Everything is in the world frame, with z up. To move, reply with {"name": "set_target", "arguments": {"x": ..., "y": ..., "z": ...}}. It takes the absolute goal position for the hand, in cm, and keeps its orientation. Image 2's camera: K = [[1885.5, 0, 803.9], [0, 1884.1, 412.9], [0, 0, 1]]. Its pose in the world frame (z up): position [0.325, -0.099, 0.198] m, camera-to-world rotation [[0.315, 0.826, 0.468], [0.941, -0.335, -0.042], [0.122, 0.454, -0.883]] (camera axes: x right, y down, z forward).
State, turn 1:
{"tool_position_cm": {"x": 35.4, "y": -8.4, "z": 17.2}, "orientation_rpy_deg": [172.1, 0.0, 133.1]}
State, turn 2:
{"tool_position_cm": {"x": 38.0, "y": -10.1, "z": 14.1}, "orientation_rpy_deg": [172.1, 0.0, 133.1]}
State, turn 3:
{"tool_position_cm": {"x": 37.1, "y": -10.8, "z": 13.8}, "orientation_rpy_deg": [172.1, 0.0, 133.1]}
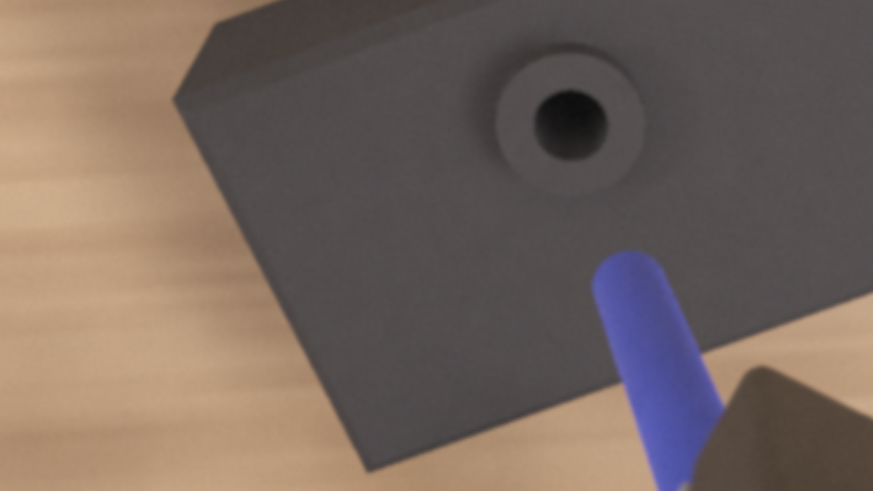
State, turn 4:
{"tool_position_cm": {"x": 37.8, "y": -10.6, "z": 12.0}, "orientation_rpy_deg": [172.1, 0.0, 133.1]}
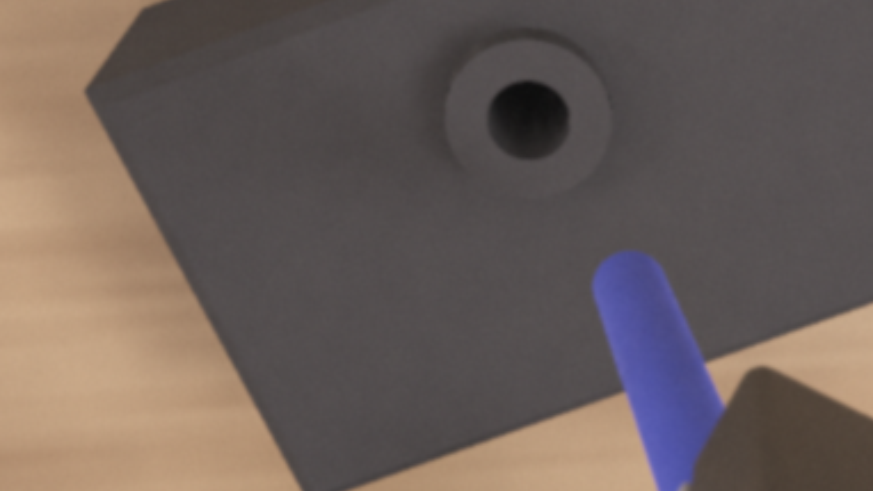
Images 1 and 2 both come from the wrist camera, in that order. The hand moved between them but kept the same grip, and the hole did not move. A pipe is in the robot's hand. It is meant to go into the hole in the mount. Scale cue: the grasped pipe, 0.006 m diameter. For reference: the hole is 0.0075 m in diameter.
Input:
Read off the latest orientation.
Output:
[172.1, 0.0, 133.1]
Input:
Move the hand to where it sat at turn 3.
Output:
{"name": "set_target", "arguments": {"x": 37.1, "y": -10.8, "z": 13.8}}
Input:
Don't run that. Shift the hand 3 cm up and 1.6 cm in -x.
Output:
{"name": "set_target", "arguments": {"x": 36.2, "y": -10.6, "z": 15.0}}
